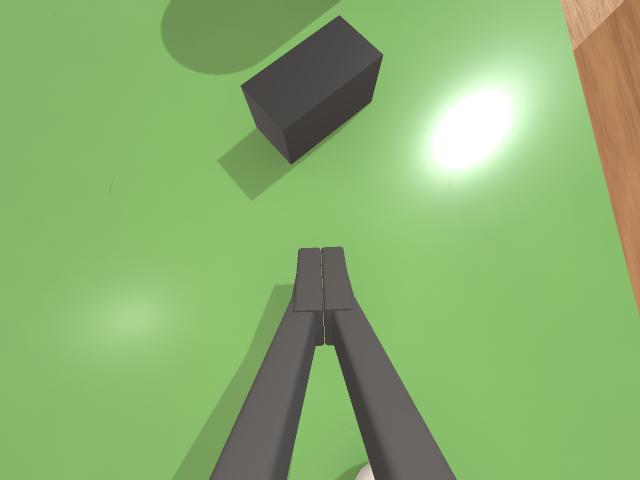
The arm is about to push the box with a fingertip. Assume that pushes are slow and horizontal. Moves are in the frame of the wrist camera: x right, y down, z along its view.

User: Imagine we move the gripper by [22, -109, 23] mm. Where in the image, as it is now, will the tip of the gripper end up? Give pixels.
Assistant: [362, 60]

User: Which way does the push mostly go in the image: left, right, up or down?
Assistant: up

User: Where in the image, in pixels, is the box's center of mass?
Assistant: [313, 94]

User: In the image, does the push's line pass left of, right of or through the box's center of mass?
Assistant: Right of it

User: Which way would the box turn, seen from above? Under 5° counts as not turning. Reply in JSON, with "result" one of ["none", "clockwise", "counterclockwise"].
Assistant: {"result": "counterclockwise"}

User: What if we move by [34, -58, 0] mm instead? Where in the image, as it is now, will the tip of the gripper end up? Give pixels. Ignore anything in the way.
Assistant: [395, 137]

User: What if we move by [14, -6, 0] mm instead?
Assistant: [351, 250]

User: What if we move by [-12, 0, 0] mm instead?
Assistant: [295, 264]

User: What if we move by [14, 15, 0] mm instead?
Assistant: [352, 298]
